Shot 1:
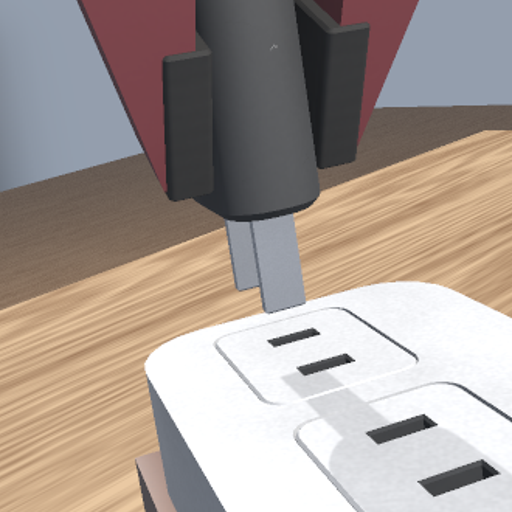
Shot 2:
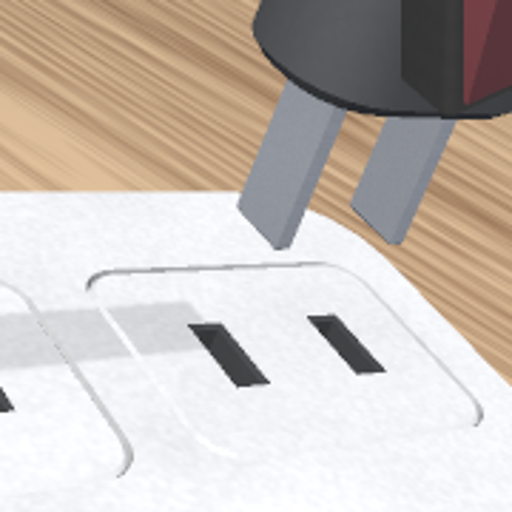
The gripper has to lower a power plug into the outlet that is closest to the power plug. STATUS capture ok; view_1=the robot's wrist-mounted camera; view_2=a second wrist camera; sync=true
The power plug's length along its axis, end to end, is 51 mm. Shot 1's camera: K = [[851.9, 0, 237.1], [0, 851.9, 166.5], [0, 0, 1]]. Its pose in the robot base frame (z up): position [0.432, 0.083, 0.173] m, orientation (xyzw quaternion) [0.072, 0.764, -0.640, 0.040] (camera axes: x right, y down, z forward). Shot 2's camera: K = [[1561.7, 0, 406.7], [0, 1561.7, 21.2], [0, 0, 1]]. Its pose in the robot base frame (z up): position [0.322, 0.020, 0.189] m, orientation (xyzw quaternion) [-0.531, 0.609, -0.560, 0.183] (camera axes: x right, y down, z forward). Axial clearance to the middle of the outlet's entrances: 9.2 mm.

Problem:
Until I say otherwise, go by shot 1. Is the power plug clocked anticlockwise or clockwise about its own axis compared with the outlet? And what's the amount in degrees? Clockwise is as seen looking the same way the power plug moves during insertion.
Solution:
Anticlockwise, 1 degree

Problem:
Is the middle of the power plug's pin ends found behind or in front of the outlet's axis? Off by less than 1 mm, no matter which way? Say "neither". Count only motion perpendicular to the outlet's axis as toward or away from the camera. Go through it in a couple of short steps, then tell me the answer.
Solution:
Shot 1: tip at (269, 297), outlet at (309, 350)
Shot 2: tip at (319, 228), outlet at (289, 348)
Let g be the gap along the axis, d the offset away from shot 1's camera, and s the offset to the right in shot 1
s ≈ -4.8 mm
In shot 1 it looks 8.7 mm out along the axis: 0.92 g + 0.39 d + 0.01 s = 8.7
In shot 2 it looks -1.7 mm across the axis (right is positive): 0.88 d + 0.47 s = -1.7
Solving: g = 9.2 mm, d = 0.6 mm
So: neither
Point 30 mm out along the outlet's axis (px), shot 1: (281, 161)
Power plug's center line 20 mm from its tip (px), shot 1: (250, 171)
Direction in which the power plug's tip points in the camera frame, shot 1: [0.15, 0.97, 0.18]
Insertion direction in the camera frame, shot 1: [0.15, 0.97, 0.18]
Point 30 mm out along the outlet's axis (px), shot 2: (421, 40)
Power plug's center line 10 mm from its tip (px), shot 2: (361, 129)
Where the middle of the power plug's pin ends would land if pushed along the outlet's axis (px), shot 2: (282, 316)
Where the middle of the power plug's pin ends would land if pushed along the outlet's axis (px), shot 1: (278, 352)

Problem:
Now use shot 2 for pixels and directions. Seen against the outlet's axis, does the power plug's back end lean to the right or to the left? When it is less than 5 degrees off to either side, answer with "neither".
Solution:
neither

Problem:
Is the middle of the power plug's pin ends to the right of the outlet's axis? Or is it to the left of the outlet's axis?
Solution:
Left

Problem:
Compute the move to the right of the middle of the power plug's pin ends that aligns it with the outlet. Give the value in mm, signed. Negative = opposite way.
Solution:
1.6

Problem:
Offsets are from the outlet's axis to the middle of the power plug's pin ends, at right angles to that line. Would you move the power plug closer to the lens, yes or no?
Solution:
Yes

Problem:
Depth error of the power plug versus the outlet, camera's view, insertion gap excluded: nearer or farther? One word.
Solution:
farther
